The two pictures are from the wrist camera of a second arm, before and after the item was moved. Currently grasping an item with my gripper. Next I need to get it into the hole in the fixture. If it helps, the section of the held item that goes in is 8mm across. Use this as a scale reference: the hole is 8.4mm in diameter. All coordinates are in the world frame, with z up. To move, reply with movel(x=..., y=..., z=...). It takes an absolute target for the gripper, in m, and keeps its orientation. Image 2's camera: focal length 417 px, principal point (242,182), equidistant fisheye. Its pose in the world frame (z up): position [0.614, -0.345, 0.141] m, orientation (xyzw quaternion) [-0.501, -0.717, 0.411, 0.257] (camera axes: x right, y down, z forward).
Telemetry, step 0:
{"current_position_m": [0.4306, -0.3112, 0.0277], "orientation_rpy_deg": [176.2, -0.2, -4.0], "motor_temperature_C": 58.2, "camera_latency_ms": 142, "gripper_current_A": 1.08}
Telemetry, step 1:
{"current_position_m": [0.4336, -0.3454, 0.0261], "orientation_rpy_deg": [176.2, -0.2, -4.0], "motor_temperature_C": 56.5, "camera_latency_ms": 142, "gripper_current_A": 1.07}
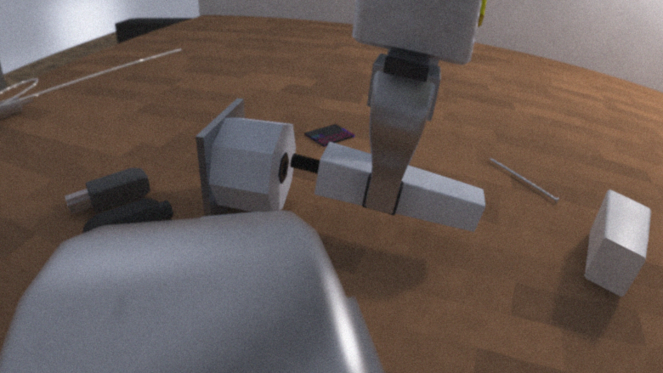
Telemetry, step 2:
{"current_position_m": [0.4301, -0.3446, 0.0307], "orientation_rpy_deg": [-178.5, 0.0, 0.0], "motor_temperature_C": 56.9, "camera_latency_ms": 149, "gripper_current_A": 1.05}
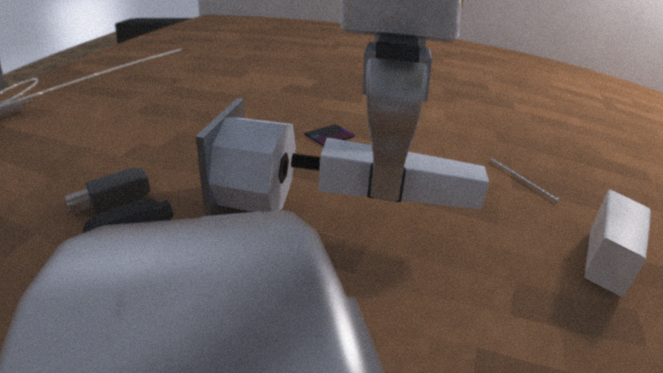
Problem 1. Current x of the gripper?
0.4301 m

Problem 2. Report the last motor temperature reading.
56.9 C
